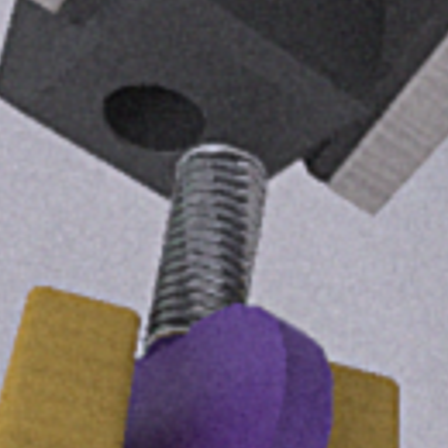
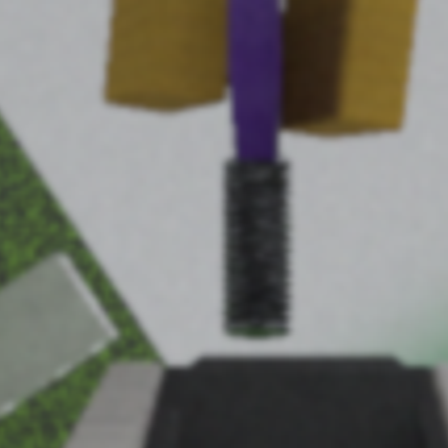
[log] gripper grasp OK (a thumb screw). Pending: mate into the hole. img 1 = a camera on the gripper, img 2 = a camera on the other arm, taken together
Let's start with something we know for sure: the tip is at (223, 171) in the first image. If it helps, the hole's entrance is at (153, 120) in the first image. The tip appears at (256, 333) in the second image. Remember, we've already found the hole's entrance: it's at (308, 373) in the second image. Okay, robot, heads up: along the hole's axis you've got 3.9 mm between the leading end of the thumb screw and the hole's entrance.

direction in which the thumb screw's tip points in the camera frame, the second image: [0.00, 0.99, -0.13]
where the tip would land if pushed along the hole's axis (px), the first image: (230, 135)
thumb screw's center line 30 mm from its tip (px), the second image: (258, 72)

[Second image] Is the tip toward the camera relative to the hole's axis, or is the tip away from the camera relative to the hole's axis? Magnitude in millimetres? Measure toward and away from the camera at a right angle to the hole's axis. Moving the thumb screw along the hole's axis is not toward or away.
toward, 3 mm
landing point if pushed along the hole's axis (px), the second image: (256, 368)
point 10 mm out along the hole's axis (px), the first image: (134, 212)
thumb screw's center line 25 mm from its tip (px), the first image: (179, 418)

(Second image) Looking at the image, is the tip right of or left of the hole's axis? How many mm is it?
left, 6 mm

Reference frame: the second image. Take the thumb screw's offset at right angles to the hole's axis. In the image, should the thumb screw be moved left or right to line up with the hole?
Right
